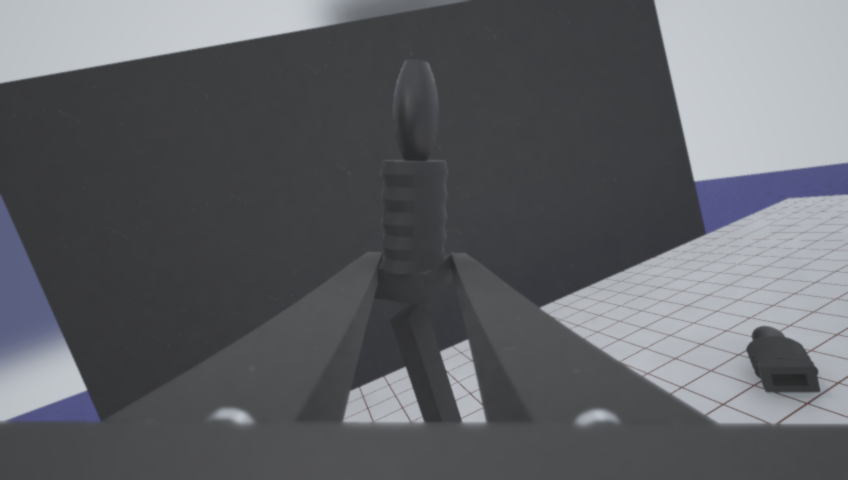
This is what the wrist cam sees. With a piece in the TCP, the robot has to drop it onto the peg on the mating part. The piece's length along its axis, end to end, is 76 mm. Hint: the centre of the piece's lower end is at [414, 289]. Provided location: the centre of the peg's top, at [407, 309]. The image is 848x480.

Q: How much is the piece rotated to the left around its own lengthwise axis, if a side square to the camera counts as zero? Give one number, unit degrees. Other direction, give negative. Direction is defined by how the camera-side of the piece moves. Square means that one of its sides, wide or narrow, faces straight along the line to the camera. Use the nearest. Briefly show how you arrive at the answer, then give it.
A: Across its leading end, its midline runs from [390, 286] to [439, 292]
Square to the camera, that would run from [387, 289] to [441, 289]
So it's rolled about 21° to the left
Final answer: 21
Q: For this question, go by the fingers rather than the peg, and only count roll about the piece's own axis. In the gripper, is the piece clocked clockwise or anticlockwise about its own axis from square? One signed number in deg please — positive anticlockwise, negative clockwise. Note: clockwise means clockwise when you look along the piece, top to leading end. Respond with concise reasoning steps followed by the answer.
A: Across its leading end, its midline runs from [390, 286] to [439, 292]
Square in the fingers, that would run from [387, 289] to [441, 289]
So it's rolled about 21° clockwise
Final answer: -21
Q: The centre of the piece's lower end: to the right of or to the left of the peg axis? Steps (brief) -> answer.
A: Leading end at [414, 289], peg at [407, 309]
Gap along the axis ≈ 7.4 mm
Pushed straight on, it lands at [420, 308]
Its miss has a component of 12.7 px to the right
Scale that way ≈ 2.75 px/mm
Offset = 12.7 / 2.75 = 4.6 mm
Final answer: right
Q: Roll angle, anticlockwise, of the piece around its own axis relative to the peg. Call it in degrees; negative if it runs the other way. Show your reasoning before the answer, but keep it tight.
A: Across its leading end, its midline runs from [390, 286] to [439, 292]
Matched to the peg, that would run from [390, 286] to [440, 292]
So it's rolled about 2° clockwise
Final answer: -2
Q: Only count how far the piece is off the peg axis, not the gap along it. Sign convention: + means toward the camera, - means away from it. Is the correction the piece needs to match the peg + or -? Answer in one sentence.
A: The correction is -.
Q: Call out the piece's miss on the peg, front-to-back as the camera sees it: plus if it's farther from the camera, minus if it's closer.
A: -4.2 mm
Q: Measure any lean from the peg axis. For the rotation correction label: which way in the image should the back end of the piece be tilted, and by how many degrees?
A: Left, 17°
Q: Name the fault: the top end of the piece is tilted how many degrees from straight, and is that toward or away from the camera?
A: 7 degrees toward the camera
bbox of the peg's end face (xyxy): [390, 299, 423, 320]
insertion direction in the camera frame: [0.30, 0.95, 0.12]
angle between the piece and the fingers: 90°
